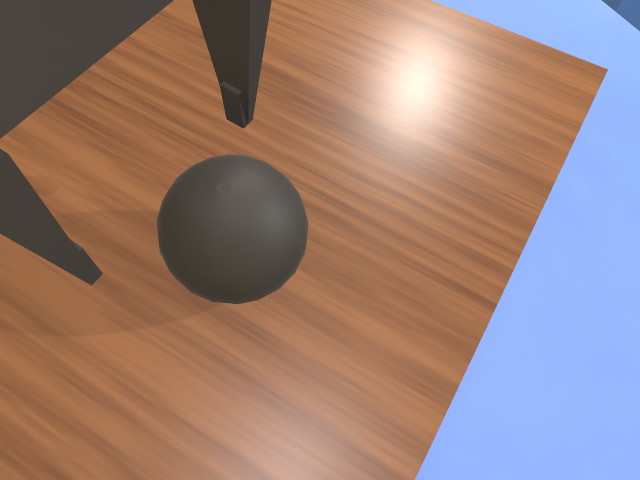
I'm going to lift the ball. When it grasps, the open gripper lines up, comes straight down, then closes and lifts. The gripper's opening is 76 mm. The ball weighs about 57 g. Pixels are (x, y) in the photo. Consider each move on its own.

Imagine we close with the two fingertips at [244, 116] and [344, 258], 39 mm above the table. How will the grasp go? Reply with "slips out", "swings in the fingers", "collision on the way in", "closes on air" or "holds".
slips out

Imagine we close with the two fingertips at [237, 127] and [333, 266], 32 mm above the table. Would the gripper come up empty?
Yes

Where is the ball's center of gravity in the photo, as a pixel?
[234, 229]

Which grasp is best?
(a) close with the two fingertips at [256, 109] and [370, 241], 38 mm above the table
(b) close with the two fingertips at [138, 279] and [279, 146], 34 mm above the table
(b)

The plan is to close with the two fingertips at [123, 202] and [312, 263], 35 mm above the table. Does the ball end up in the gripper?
Yes.

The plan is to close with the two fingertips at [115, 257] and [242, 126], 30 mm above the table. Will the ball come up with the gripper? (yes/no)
no

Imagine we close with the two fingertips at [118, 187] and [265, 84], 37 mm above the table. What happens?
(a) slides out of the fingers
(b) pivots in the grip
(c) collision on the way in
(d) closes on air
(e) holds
d

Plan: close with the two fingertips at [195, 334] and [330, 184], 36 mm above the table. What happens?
It slips out as the fingers close.

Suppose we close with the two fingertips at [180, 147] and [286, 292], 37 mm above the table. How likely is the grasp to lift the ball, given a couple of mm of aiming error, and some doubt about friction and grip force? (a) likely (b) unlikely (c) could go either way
c
